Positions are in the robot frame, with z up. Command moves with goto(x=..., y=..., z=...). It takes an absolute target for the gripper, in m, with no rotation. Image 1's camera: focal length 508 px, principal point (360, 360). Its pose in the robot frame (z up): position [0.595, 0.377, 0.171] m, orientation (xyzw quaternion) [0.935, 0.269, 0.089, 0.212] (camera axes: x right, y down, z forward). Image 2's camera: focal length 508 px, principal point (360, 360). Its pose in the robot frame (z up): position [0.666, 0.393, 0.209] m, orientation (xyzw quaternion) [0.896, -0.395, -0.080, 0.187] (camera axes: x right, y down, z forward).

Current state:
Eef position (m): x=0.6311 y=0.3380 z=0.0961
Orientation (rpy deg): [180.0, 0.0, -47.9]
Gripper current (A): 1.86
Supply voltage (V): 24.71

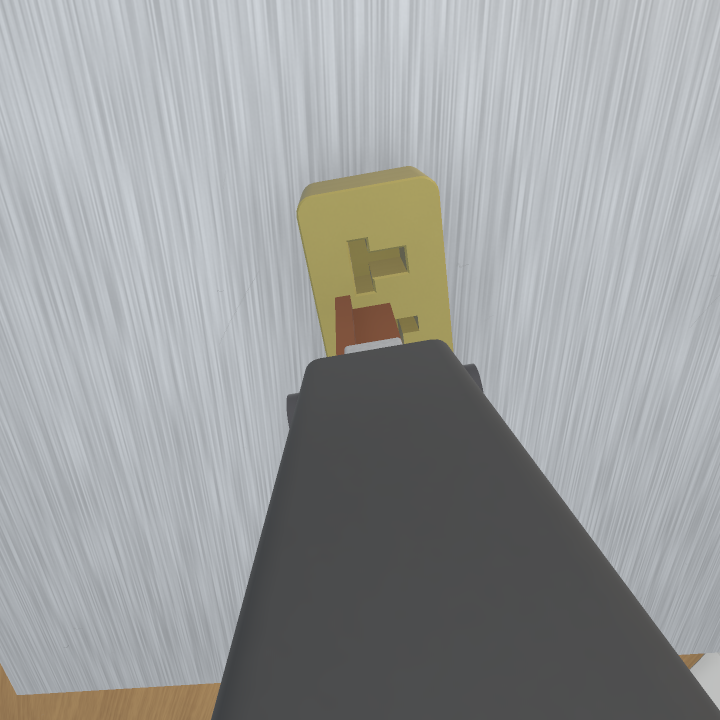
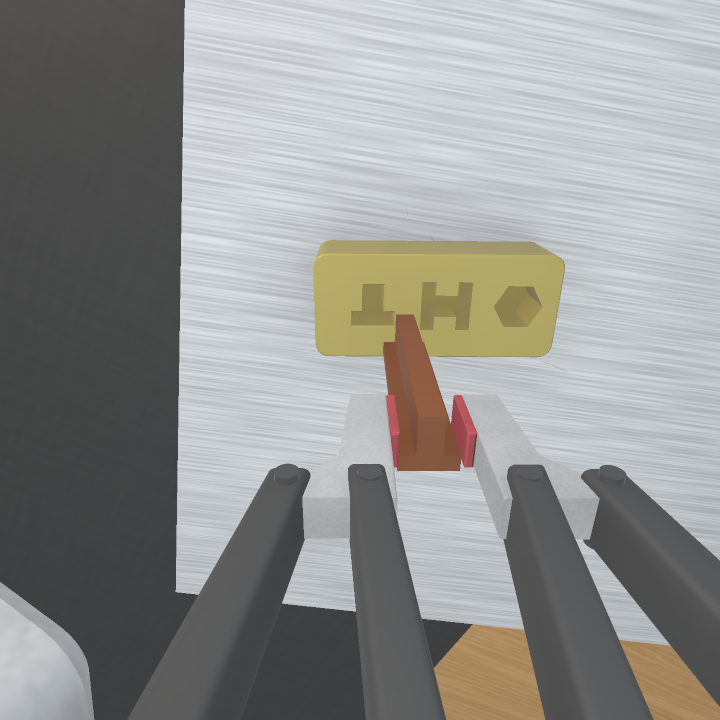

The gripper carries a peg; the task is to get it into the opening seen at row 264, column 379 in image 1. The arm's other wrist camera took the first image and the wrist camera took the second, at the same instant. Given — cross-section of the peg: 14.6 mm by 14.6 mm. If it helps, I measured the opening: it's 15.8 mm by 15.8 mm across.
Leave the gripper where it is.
goto(x=0.6311, y=0.3380, z=0.0961)
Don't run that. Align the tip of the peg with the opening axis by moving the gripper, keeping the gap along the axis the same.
goto(x=0.6287, y=0.3502, z=0.0961)
